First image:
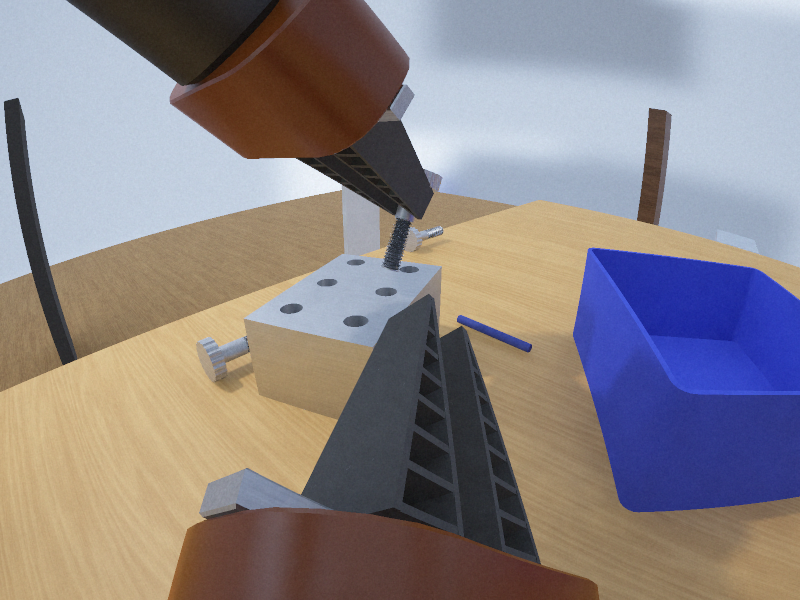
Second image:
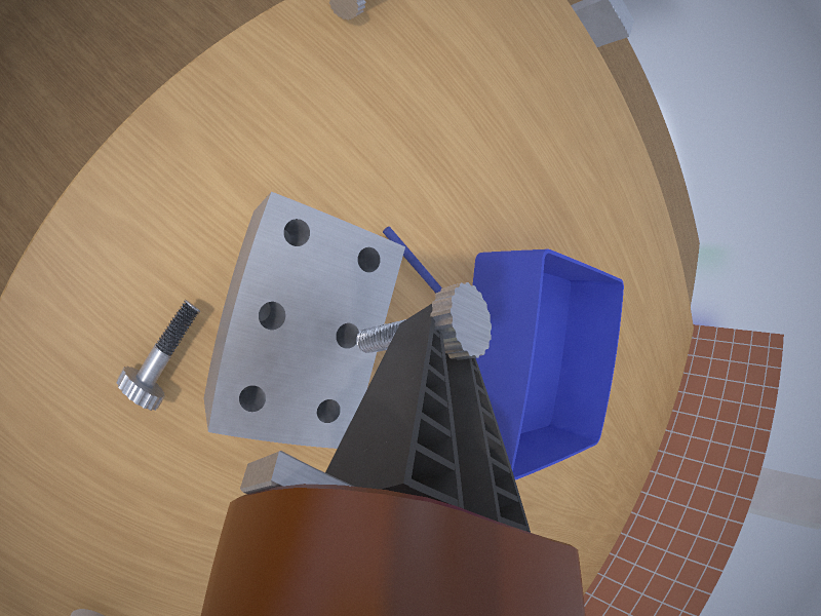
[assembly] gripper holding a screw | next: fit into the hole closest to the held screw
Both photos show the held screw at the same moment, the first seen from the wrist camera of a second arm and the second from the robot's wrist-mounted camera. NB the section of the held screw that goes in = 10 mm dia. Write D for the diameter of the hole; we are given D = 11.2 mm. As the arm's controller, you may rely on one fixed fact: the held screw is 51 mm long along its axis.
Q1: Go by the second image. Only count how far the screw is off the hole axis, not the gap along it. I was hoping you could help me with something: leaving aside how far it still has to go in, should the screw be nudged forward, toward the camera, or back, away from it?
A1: forward

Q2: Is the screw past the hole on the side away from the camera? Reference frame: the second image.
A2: Yes

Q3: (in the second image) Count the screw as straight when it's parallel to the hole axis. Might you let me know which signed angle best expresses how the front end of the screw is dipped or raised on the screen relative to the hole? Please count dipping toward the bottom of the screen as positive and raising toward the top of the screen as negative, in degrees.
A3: +20°

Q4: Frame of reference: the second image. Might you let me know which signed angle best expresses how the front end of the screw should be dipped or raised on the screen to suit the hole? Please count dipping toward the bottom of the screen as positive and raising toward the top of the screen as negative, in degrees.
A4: -20°

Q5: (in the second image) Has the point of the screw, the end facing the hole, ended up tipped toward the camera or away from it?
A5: Toward the camera

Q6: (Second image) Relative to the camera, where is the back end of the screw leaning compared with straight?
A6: Away from the camera

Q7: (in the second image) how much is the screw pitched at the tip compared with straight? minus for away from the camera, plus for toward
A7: +9°
